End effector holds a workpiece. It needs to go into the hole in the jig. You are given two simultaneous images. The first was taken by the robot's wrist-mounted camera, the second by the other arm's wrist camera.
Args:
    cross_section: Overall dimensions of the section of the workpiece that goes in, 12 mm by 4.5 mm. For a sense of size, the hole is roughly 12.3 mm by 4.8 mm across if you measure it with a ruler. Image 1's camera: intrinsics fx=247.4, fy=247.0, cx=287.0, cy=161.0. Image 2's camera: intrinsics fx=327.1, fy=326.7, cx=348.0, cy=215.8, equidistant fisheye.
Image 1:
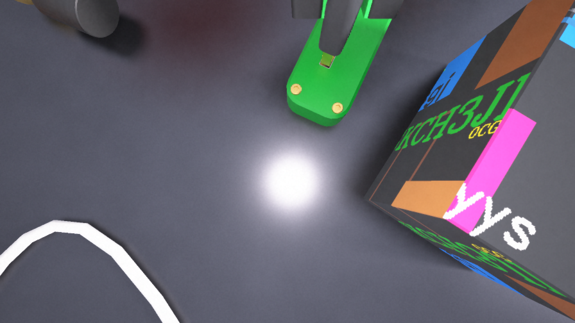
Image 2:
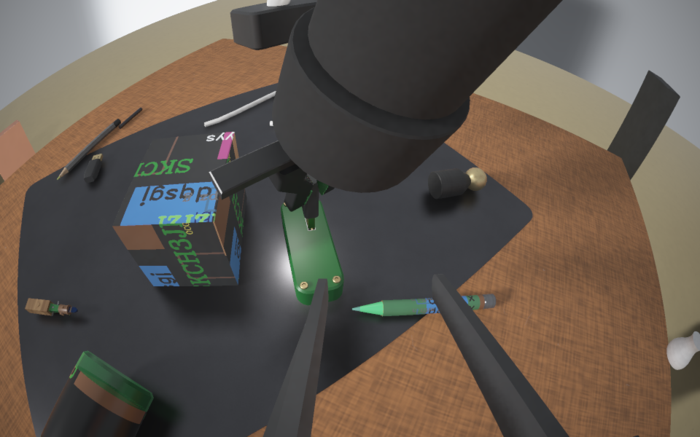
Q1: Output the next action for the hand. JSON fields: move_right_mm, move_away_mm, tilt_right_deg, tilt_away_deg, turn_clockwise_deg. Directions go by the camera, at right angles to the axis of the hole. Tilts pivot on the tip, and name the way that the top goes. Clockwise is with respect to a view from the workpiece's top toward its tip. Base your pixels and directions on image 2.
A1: {"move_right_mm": 0.0, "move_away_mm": -0.1, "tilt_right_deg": 0, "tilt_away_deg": 0, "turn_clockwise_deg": 0}
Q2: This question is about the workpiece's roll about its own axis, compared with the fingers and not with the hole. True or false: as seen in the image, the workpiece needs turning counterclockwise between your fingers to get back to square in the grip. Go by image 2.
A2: True
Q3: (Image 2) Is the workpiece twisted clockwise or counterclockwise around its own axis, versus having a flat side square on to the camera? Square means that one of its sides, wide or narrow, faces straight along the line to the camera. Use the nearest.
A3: counterclockwise
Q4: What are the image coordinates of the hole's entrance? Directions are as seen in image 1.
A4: (329, 54)
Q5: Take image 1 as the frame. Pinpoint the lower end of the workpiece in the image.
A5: (330, 53)
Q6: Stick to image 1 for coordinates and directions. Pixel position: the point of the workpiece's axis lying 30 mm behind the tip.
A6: (343, 7)
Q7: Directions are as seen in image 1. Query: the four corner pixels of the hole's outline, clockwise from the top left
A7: (330, 41), (340, 45), (329, 68), (319, 64)
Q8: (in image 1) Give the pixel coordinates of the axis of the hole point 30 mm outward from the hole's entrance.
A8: (343, 9)
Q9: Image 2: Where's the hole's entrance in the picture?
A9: (310, 223)
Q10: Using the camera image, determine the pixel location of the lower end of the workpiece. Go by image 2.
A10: (310, 222)
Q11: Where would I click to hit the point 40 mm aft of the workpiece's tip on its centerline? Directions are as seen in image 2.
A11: (309, 179)
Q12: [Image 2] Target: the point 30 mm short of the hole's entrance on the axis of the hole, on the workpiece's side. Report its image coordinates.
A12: (309, 193)
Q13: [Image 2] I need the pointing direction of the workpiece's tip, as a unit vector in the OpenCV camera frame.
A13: [-0.08, 0.67, 0.74]
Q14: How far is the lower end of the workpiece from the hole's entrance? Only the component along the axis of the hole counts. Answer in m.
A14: 0.0012 m
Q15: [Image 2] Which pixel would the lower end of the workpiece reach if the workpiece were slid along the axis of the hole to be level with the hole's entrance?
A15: (310, 223)
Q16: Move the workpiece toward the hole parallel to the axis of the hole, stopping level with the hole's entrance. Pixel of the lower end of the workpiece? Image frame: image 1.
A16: (329, 54)
